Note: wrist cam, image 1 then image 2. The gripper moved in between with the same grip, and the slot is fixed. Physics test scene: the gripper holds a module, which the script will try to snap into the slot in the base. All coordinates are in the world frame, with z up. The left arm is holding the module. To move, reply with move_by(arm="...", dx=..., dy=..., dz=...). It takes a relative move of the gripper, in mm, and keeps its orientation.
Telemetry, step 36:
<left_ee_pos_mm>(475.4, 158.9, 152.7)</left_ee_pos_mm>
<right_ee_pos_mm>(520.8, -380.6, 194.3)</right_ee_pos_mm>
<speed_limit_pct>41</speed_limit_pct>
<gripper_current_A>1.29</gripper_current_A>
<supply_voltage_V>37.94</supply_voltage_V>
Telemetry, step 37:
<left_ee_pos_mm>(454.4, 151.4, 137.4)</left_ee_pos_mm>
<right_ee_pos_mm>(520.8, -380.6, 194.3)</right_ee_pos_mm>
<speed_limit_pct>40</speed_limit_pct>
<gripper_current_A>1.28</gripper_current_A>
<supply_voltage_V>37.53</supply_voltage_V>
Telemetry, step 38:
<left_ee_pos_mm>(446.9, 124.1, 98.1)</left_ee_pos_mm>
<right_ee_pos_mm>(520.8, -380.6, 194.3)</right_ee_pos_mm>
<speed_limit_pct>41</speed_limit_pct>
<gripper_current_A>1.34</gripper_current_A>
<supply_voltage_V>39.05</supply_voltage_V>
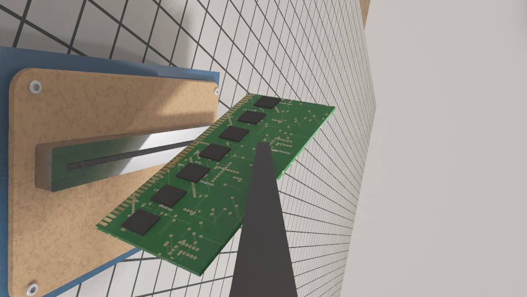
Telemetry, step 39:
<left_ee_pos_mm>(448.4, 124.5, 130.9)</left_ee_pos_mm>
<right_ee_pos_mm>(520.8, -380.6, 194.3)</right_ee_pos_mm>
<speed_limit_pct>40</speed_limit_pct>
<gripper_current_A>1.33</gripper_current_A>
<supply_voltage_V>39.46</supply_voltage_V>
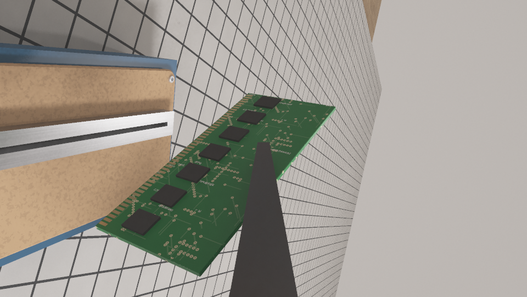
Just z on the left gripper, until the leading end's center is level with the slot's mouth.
move_by(arm="left", dx=0.0, dy=0.0, dz=-44.9)

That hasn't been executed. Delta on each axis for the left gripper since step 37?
(-6.0, -26.9, -6.5)

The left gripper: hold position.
move_by(arm="left", dx=0.0, dy=0.0, dz=0.0)
